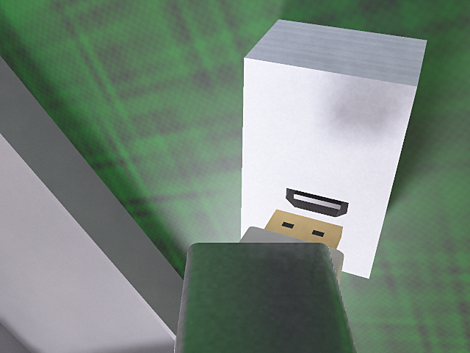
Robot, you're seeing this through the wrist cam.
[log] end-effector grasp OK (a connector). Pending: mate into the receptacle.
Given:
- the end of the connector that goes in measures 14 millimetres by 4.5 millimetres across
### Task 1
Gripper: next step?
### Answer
Tilt the connector's back end 3 degrees right and 3 degrees to the far side, pivoting on its tip. Move the connector 6.2 mm to the far side. Then push it straight in.
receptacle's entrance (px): (315, 203)
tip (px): (308, 225)
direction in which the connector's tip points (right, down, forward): [0.41, -0.50, 0.76]
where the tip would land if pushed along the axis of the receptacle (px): (324, 184)
